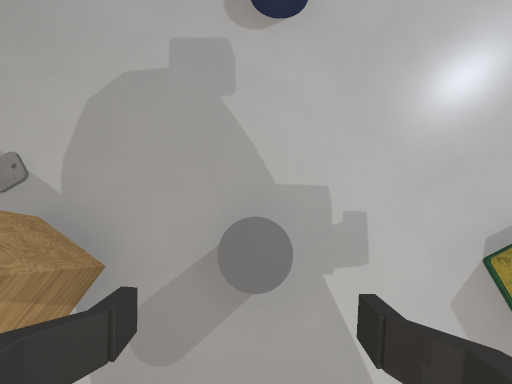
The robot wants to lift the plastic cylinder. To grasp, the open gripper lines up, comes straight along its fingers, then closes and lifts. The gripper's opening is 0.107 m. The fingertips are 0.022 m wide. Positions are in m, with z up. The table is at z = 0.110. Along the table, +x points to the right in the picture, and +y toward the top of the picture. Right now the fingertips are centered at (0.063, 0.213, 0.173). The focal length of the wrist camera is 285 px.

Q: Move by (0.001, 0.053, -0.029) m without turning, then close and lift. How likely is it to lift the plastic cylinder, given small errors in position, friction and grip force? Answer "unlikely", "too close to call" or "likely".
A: too close to call

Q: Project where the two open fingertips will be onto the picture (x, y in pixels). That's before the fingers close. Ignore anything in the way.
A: (165, 209) and (336, 215)

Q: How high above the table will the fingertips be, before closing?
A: 0.034 m

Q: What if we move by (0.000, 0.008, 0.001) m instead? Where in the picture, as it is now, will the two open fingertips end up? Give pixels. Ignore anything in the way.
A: (138, 291) and (356, 298)

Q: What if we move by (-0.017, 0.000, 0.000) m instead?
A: (102, 309) and (323, 315)

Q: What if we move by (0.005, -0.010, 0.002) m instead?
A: (144, 333) and (370, 339)

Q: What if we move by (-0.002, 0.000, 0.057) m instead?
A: (54, 347) and (421, 357)

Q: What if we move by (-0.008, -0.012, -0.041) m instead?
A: (149, 317) and (322, 322)

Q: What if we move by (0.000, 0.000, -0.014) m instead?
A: (147, 304) and (347, 310)

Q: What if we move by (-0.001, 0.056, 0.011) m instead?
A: (136, 191) and (354, 199)

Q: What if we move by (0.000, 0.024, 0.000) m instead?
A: (141, 258) and (353, 264)
